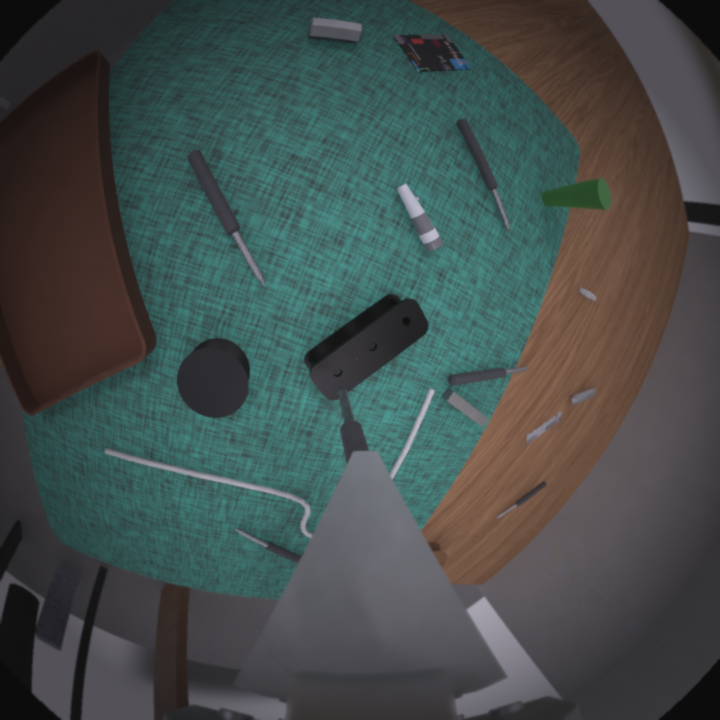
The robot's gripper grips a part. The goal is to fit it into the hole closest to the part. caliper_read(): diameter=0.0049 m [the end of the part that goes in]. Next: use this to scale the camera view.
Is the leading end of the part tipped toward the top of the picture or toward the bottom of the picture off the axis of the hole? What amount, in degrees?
3.2° up
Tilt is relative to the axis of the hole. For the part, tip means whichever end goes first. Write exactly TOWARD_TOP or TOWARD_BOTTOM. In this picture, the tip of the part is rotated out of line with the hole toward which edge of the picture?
TOWARD_TOP
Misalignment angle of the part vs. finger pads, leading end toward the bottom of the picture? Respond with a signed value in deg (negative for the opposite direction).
-3.0
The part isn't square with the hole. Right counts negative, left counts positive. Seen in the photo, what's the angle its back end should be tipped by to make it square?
-7.7°
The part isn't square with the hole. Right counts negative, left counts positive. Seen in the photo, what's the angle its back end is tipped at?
7.7°
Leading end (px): (340, 386)
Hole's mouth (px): (337, 372)
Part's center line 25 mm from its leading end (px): (346, 410)
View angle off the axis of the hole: 24.1°
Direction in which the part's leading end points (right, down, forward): [-0.16, -0.36, 0.92]
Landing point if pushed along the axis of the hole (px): (334, 376)
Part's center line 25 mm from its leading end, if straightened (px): (353, 407)
